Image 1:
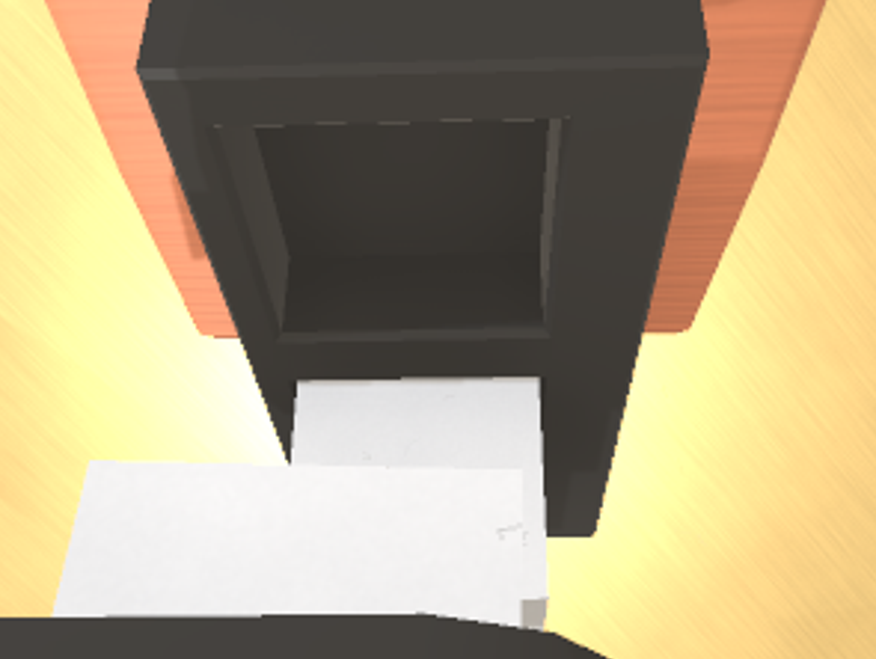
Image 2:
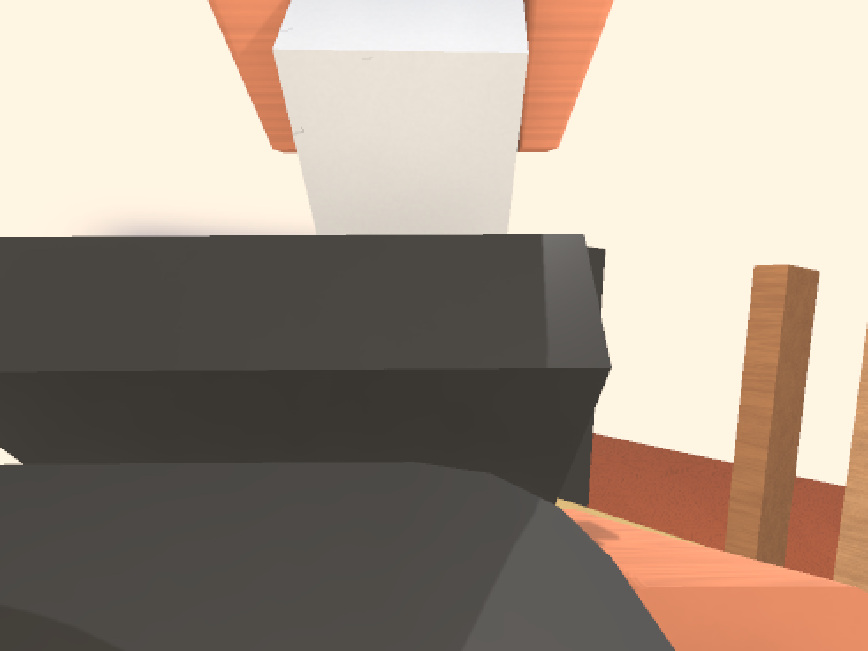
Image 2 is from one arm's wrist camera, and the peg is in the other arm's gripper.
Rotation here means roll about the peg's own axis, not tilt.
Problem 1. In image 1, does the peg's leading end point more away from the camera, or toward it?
Away
